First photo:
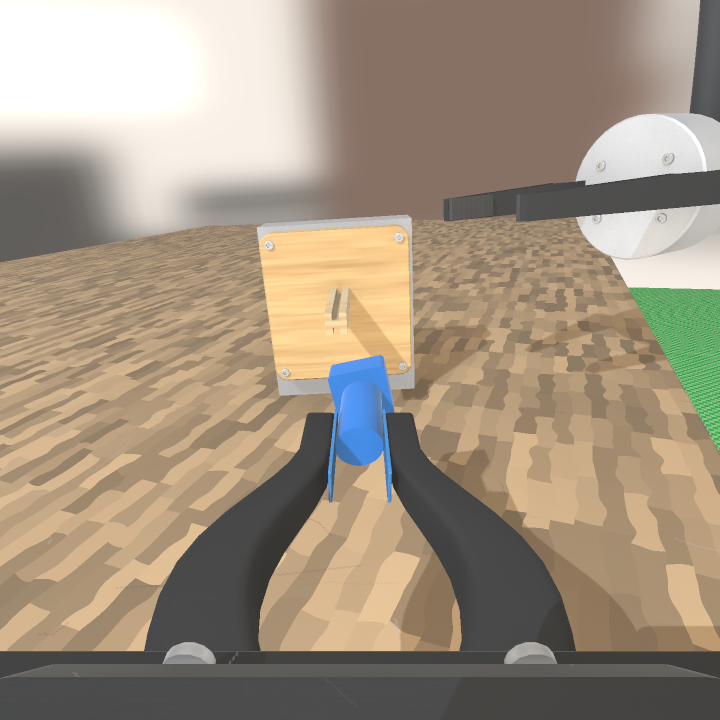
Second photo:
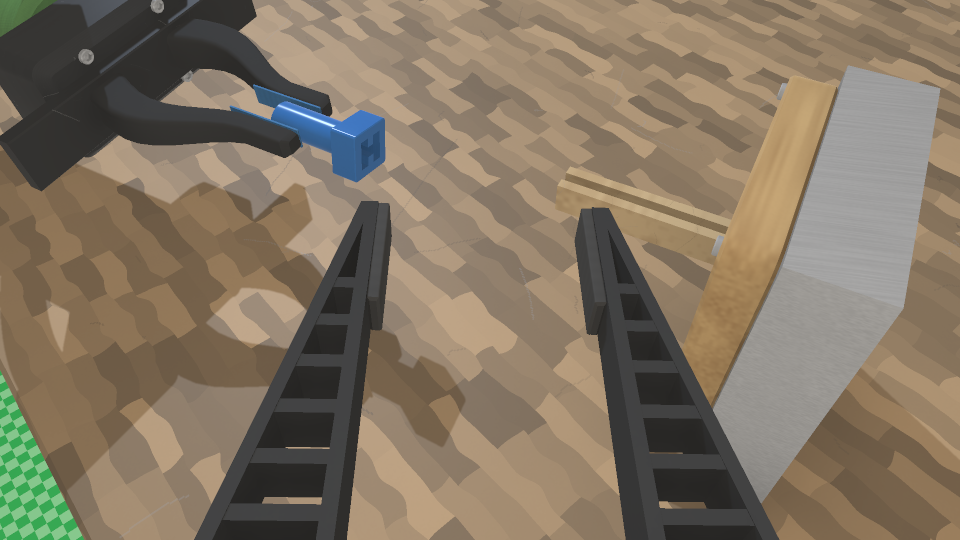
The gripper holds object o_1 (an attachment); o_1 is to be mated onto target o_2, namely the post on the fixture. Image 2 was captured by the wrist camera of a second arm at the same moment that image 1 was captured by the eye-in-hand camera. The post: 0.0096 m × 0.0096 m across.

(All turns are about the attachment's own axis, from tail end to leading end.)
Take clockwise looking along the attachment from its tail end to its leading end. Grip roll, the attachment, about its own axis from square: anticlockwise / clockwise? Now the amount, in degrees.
13 degrees anticlockwise
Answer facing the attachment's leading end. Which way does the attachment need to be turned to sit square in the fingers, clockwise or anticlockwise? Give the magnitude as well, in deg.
13 degrees anticlockwise
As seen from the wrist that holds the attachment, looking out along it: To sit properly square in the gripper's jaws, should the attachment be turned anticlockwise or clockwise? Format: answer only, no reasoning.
Clockwise
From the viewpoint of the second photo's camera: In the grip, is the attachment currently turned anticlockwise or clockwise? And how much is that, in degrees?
13 degrees clockwise
